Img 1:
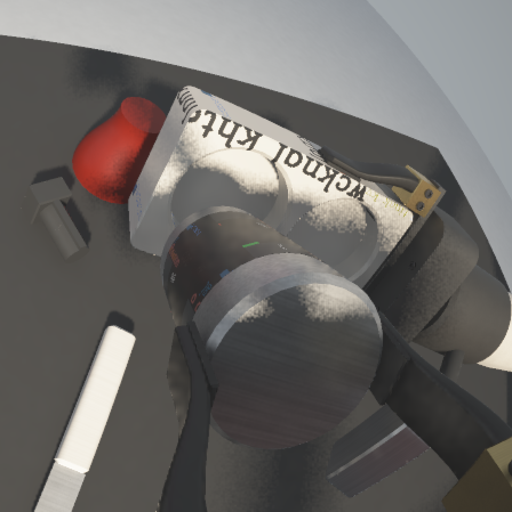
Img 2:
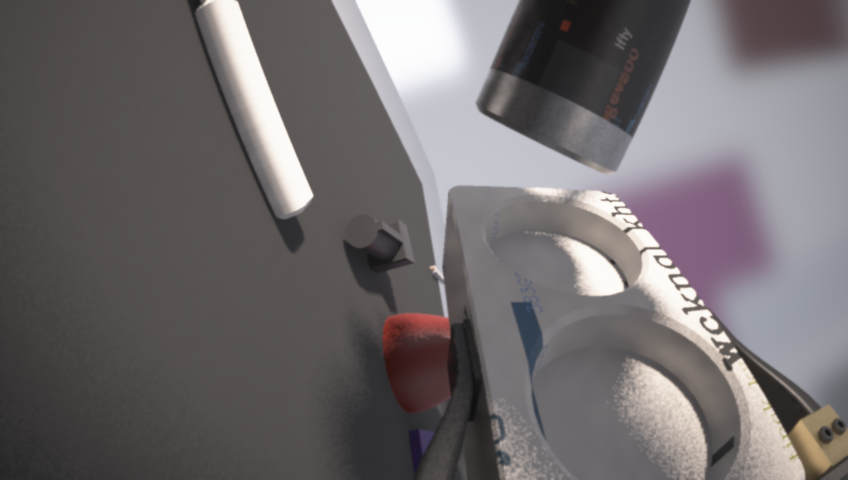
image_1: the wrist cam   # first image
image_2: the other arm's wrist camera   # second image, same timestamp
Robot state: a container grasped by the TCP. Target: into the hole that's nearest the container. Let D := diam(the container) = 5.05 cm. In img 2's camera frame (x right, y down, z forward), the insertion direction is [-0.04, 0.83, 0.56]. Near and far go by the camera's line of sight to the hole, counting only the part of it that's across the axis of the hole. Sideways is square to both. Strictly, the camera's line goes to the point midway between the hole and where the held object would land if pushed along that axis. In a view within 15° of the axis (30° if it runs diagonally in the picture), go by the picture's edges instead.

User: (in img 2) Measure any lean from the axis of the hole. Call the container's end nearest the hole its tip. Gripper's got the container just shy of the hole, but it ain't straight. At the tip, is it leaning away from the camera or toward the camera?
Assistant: Toward
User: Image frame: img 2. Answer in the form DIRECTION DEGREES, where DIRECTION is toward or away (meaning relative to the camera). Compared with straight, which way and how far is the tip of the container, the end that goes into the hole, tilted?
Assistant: toward 15.1
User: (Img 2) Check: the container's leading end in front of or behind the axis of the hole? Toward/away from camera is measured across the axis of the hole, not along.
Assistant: Behind
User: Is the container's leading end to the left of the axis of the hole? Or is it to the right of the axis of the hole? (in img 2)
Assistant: Left
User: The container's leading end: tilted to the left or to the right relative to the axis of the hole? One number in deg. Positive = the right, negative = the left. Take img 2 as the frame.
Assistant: -14.4
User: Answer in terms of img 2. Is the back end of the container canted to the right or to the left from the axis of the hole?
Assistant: Right
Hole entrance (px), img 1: (231, 207)
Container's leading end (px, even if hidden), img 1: (218, 263)
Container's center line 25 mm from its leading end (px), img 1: (232, 283)
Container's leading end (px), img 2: (544, 140)
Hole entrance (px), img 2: (567, 236)
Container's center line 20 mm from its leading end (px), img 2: (569, 85)
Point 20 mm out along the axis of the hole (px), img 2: (580, 185)
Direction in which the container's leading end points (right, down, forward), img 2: [-0.36, 0.84, 0.40]
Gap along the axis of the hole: 32 mm
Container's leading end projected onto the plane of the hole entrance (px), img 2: (528, 224)
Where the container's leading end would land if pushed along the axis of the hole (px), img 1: (205, 223)
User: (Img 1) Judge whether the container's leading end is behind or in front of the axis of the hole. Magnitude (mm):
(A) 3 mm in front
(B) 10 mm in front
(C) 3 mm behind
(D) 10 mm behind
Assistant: C
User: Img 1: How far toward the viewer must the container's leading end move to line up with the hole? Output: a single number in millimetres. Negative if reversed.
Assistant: +3
